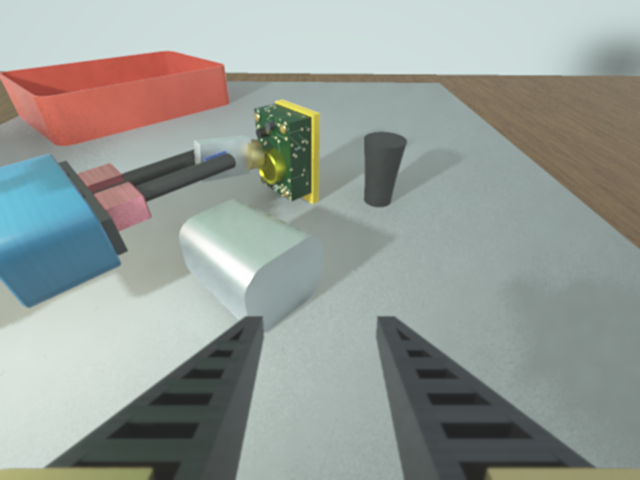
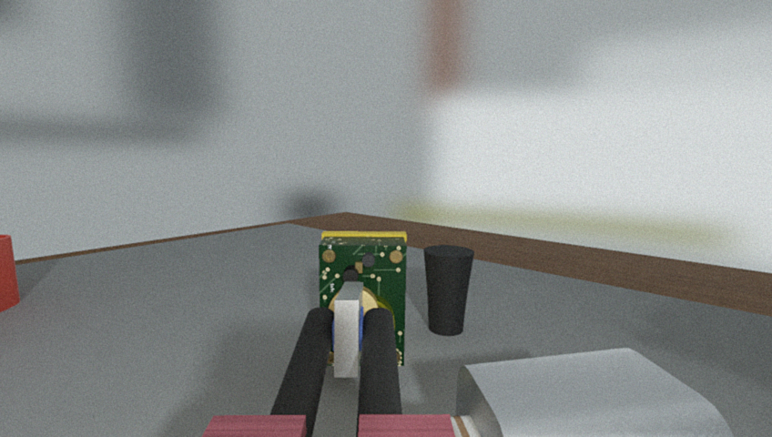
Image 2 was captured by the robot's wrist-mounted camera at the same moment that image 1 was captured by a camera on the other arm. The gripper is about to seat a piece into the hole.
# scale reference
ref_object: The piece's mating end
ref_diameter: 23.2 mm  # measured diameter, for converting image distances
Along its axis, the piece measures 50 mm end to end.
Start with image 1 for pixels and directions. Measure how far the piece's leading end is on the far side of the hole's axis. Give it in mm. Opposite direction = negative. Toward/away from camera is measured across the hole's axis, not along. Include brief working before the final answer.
Image 1: leading end at (256, 153), hole at (266, 167)
Image 2: leading end at (354, 307), hole at (366, 326)
Let g be the gap along the axis, d the offset away from image 1's camera, and s the offset downward in image 1
s ≈ -12.9 mm
In image 1 it looks 3.3 mm out along the axis: 0.87 g + 0.5 d + 0.01 s = 3.3
In image 2 it looks -6.5 mm across the axis (right is positive): -0.86 d + 0.52 s = -6.5
Solving: g = 4.1 mm, d = -0.2 mm
=> -0.2
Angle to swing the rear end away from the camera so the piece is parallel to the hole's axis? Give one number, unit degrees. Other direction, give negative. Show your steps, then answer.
Leading end at (256, 153)
30 mm back along its center line: (222, 158)
If it were straight, that would be at (223, 164)
The difference has a component of 1.0 px nearer to the camera
At about 0.54 px/mm, that's 1.0 / 0.54 = 1.9 mm
Its rear end leans asin(1.9 / 30) = 4° that way, so its leading end points further from the camera
=> 4
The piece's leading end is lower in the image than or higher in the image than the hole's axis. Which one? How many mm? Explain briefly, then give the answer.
Leading end at (256, 153), hole at (266, 167)
Gap along the axis ≈ 4.1 mm
Pushed straight in, it lands at (260, 152)
Its miss has a component of 16.5 px toward the top of the picture
Scale that way ≈ 1.27 px/mm
Offset = 16.5 / 1.27 = 13.0 mm
=> Higher, 13.0 mm
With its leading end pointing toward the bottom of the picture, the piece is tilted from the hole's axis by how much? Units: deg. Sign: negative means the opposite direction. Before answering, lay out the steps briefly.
Leading end at (256, 153)
30 mm back along its center line: (222, 158)
If it were straight, that would be at (223, 164)
The difference has a component of 5.8 px toward the top of the picture
At about 1.39 px/mm, that's 5.8 / 1.39 = 4.2 mm
Its rear end leans asin(4.2 / 30) = 8° that way, so its leading end points toward the bottom of the picture
=> 8
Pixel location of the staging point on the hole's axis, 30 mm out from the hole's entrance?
(234, 179)
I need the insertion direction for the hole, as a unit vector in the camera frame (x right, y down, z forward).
[0.74, -0.40, 0.54]
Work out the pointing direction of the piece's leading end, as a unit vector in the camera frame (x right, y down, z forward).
[0.73, -0.27, 0.62]
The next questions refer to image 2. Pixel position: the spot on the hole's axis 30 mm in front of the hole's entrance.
(365, 355)
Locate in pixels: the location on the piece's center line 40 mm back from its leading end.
(348, 331)
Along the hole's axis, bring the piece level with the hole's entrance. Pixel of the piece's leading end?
(355, 304)
